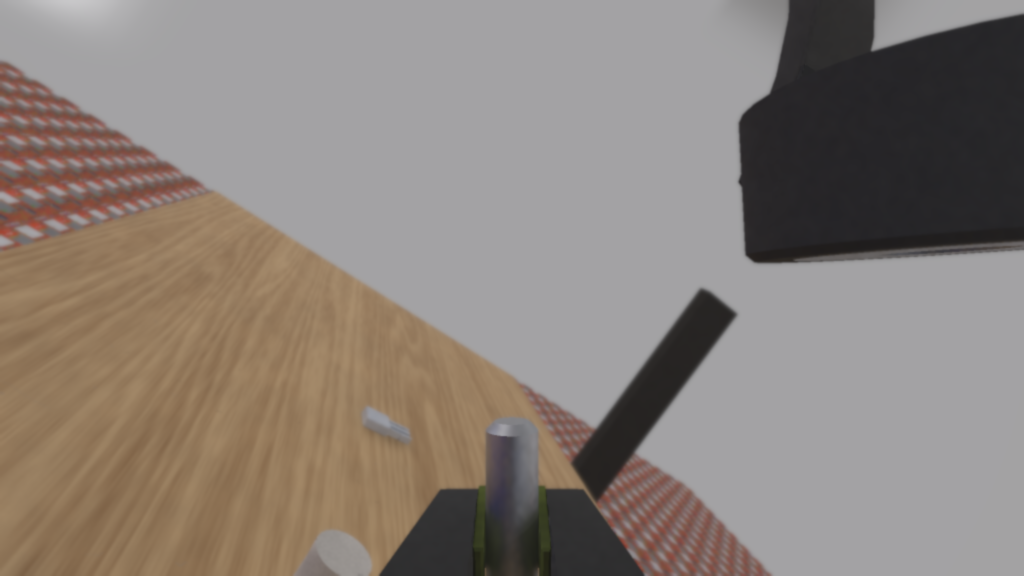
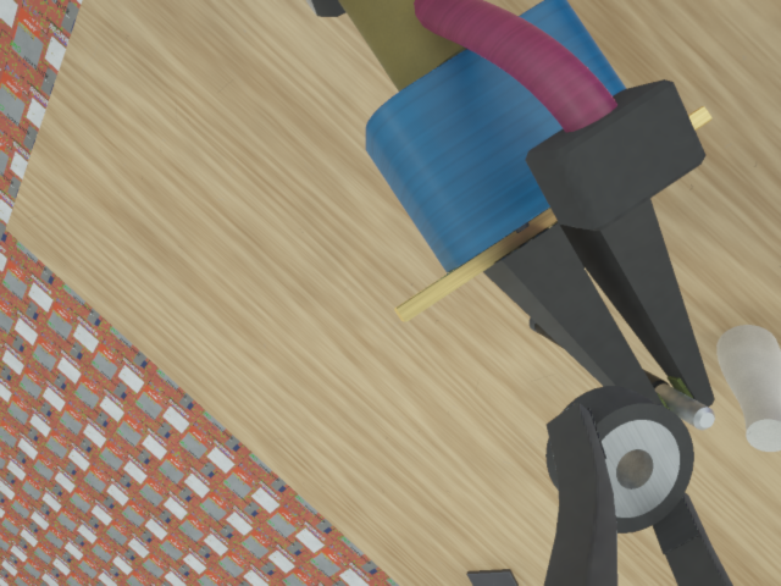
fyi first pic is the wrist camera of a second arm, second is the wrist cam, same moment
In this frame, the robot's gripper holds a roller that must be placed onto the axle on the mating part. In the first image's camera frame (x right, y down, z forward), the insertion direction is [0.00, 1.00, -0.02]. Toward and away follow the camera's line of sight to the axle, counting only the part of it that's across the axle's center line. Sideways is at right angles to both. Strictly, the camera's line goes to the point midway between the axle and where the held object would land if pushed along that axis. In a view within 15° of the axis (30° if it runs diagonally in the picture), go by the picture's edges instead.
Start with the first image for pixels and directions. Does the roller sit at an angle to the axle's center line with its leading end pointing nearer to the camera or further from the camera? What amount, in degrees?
further, 2 degrees

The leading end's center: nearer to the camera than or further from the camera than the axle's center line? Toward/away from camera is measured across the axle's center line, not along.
nearer

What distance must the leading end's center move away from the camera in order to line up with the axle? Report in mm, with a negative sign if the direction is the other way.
20.5

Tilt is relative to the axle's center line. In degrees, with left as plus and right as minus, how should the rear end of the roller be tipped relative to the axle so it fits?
-2°

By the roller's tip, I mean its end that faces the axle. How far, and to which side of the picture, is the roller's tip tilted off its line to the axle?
2° to the right
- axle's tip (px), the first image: [511, 420]
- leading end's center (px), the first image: [946, 251]
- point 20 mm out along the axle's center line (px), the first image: [511, 290]
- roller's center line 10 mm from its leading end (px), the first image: [940, 144]
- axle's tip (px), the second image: [707, 420]
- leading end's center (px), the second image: [602, 445]
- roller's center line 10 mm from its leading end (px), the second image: [623, 461]
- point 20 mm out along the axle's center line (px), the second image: [753, 447]
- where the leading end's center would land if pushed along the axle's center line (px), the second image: [562, 412]
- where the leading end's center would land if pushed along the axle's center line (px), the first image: [950, 500]

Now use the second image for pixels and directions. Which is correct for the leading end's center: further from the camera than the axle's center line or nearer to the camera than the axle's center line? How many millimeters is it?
nearer, 46.9 mm

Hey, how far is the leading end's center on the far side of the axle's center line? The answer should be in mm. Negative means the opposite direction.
-46.9
